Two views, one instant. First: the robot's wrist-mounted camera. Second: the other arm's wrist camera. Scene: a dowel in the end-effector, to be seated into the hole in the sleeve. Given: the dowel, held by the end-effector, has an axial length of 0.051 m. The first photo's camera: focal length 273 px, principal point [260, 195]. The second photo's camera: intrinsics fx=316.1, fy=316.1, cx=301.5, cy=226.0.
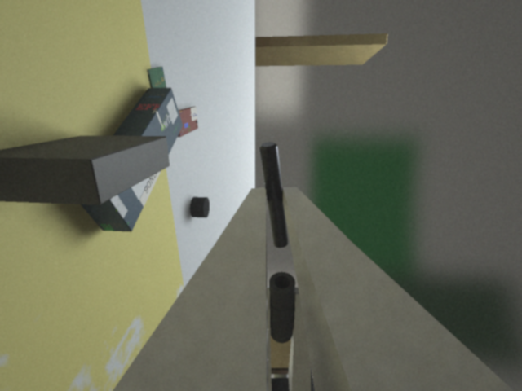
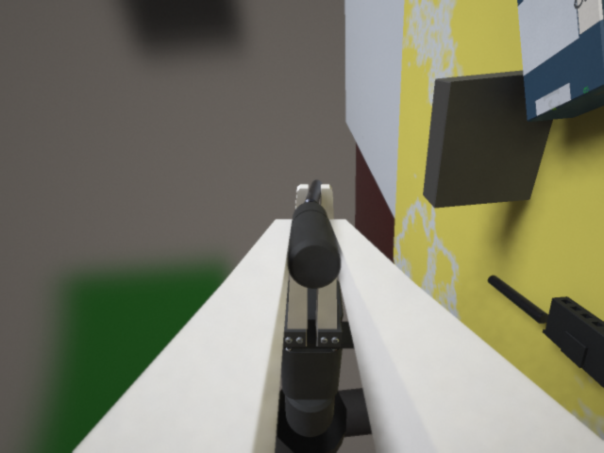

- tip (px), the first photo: [281, 244]
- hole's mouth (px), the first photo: [282, 281]
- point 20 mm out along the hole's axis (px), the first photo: [282, 255]
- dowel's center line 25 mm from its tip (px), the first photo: [275, 200]
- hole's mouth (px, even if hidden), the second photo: [310, 218]
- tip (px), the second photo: [310, 206]
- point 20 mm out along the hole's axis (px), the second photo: [308, 208]
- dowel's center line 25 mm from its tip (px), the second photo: [314, 194]
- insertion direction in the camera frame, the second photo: [0.00, 0.28, -0.96]
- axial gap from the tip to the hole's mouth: 28 mm
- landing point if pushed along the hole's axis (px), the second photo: [312, 221]
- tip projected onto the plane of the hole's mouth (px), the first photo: [280, 283]
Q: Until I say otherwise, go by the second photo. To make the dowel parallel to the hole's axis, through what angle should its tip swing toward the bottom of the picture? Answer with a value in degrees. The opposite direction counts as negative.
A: -3
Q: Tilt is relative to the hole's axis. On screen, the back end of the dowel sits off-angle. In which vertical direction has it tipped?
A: Up
